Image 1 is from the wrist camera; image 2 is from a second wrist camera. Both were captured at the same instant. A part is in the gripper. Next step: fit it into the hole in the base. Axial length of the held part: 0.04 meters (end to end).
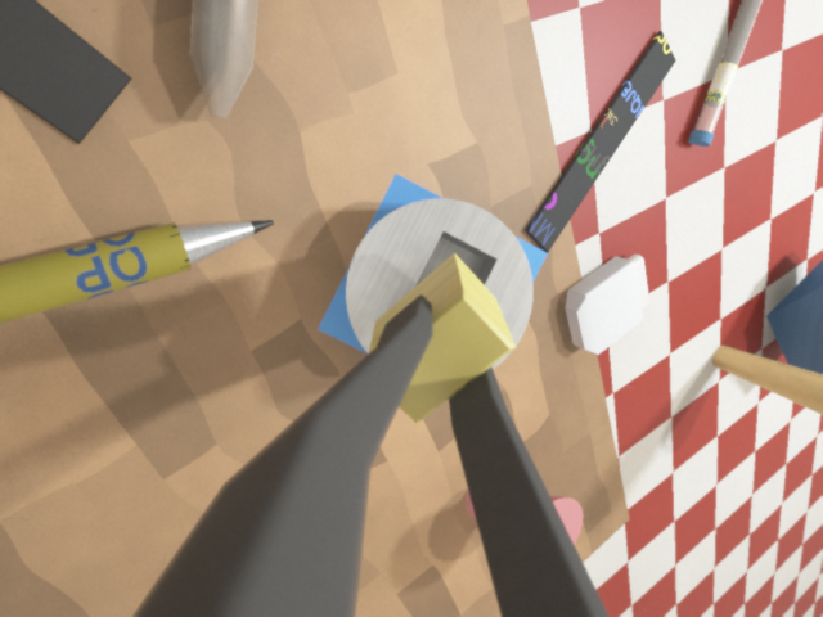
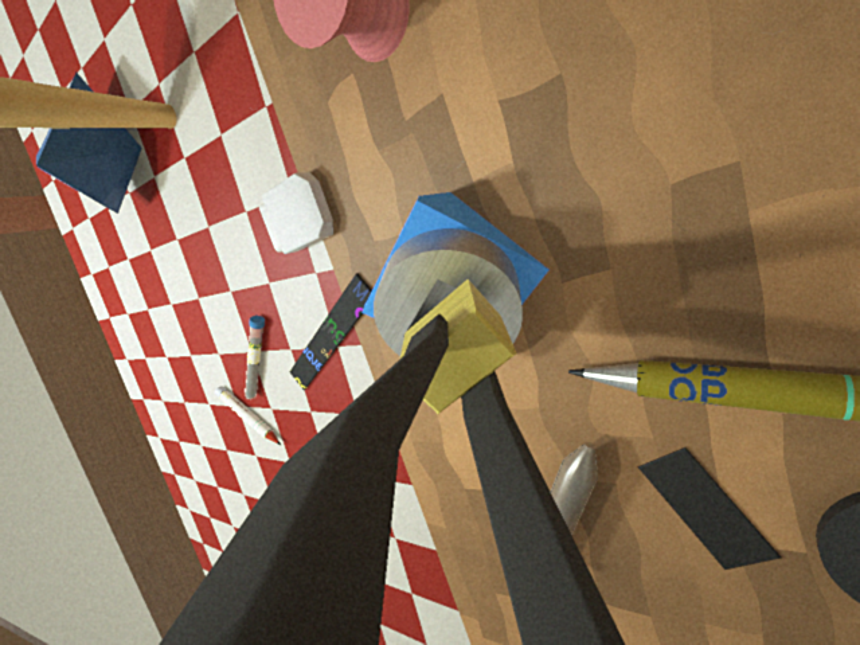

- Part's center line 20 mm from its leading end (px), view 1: (436, 332)
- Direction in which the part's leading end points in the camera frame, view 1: [0.02, -0.34, 0.94]
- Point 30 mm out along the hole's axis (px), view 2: (434, 364)
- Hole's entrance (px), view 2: (441, 319)
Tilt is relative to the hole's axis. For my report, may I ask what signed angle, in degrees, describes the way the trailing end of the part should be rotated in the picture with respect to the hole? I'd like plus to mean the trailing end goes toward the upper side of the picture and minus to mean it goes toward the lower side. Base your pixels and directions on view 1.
+16°
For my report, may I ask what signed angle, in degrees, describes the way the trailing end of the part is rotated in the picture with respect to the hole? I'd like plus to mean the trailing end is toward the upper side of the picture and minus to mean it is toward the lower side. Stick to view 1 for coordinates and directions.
-16°
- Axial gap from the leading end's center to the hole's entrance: 10.0 mm
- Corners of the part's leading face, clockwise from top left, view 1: (381, 319), (453, 257), (490, 297), (417, 356)
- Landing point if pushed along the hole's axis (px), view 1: (431, 306)
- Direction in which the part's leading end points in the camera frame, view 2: [0.02, -0.34, 0.94]
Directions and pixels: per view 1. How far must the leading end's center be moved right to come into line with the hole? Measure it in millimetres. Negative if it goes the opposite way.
5.5
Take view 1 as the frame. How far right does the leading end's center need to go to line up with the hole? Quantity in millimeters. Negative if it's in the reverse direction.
5.5
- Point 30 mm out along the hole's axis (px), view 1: (461, 294)
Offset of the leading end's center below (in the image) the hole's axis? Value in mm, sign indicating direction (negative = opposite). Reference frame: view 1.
5.6
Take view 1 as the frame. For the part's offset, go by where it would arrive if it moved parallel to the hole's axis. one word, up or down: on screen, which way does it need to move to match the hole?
up
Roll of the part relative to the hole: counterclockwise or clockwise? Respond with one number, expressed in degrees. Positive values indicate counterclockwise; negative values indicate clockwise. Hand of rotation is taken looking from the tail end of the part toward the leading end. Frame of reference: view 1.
-20
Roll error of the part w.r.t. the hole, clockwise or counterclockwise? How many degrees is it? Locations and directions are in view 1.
20 deg clockwise
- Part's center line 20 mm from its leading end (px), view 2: (454, 341)
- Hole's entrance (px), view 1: (447, 290)
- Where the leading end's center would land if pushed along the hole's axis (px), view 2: (453, 309)
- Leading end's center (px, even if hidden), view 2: (452, 323)
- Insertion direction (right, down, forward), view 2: [0.11, -0.59, 0.80]
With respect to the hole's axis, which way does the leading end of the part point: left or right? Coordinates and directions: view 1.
Right
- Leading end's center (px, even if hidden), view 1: (435, 308)
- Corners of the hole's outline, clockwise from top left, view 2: (437, 278), (482, 300), (444, 355), (403, 336)
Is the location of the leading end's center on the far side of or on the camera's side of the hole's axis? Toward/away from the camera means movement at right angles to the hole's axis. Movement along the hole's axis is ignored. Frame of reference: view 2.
Camera's side
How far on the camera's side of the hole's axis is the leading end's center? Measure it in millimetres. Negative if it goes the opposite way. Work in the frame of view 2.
6.1
